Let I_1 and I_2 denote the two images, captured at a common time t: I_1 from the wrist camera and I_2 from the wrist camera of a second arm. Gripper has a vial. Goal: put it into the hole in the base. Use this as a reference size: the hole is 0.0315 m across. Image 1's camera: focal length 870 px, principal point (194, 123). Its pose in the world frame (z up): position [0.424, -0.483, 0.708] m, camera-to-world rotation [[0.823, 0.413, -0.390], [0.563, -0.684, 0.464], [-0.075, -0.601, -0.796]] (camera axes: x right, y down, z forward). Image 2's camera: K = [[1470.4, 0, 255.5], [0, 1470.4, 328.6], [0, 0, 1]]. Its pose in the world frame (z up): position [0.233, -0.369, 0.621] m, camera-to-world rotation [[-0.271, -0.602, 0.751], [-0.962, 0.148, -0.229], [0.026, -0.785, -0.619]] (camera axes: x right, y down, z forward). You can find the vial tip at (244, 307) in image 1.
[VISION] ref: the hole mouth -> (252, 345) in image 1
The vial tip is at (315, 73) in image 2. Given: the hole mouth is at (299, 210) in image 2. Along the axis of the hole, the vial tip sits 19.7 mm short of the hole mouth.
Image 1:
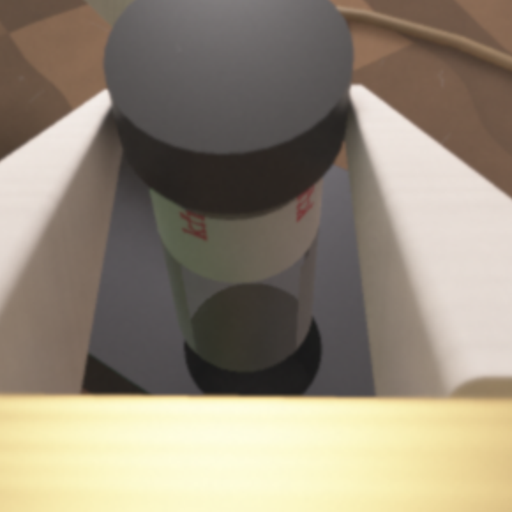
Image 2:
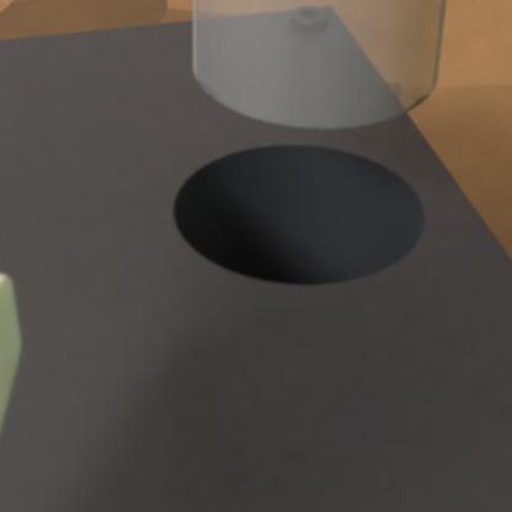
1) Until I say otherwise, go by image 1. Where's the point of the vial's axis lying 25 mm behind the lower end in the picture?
(240, 250)

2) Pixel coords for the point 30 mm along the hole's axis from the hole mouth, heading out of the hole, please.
(249, 286)

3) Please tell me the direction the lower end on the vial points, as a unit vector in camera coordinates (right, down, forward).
[0.07, 0.60, 0.80]

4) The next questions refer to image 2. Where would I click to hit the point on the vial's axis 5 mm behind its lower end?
(317, 34)

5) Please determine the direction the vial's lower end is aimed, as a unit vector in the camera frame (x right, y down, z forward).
[-0.03, 0.79, 0.62]

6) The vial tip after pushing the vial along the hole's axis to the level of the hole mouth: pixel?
(307, 214)

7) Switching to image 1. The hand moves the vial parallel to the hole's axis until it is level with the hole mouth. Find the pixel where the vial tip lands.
(246, 345)

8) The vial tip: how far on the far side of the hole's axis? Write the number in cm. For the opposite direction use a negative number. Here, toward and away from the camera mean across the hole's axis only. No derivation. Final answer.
0.01
